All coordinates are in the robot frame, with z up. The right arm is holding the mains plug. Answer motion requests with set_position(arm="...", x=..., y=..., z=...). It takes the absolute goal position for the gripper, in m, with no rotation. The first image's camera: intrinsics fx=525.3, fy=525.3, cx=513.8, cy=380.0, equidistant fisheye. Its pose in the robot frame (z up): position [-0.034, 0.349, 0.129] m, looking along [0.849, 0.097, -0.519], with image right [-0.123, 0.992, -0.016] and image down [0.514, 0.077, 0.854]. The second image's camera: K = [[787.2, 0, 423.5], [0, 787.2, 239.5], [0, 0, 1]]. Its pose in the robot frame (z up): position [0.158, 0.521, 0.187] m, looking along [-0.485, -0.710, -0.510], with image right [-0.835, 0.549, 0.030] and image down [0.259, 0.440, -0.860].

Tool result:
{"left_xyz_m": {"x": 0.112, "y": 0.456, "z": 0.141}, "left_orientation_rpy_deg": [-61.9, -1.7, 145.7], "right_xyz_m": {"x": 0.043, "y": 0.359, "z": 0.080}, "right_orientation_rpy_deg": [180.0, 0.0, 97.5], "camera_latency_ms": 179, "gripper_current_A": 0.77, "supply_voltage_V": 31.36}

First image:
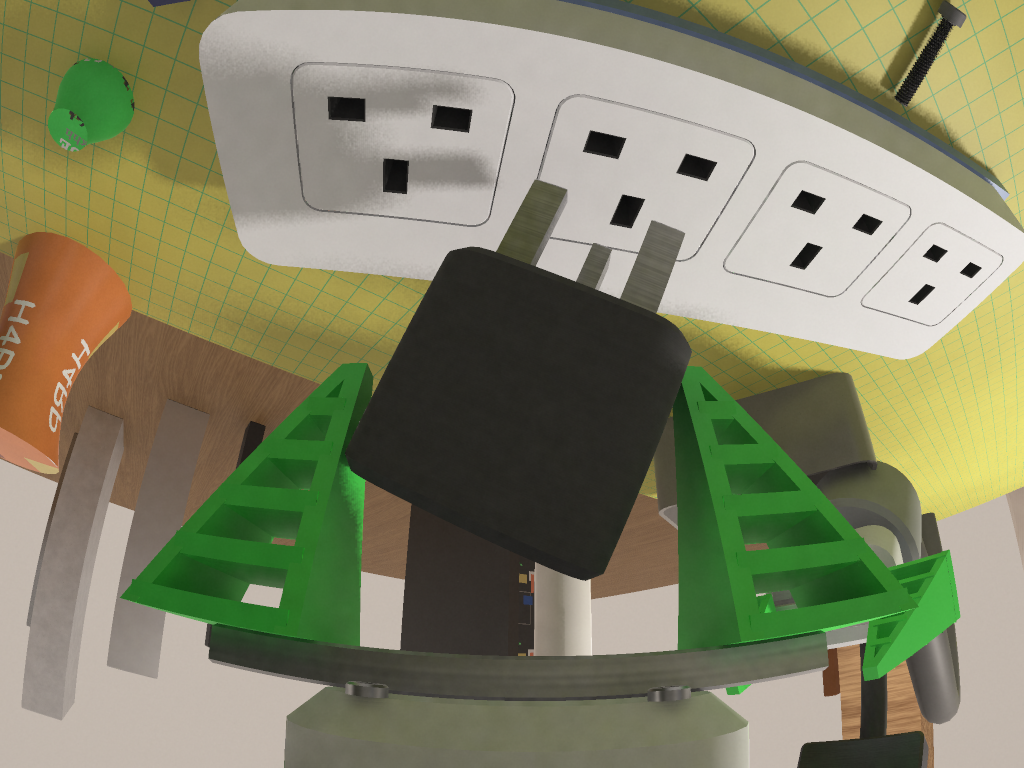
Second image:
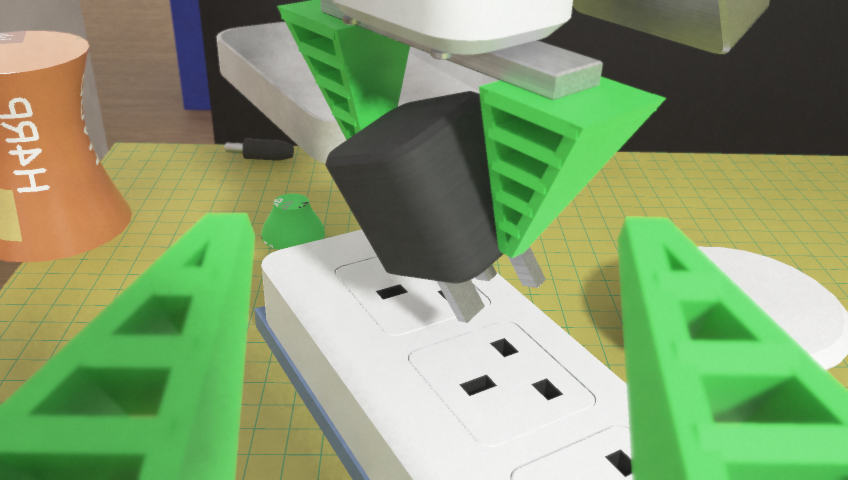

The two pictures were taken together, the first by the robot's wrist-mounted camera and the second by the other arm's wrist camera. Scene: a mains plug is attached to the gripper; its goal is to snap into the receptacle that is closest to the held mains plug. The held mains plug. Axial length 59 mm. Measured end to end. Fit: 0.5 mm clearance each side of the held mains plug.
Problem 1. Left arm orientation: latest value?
[-61.9, -1.7, 145.7]
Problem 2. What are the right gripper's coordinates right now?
{"x": 0.043, "y": 0.359, "z": 0.080}
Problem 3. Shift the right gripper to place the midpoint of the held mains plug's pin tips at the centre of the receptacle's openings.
set_position(arm="right", x=0.046, y=0.370, z=0.059)
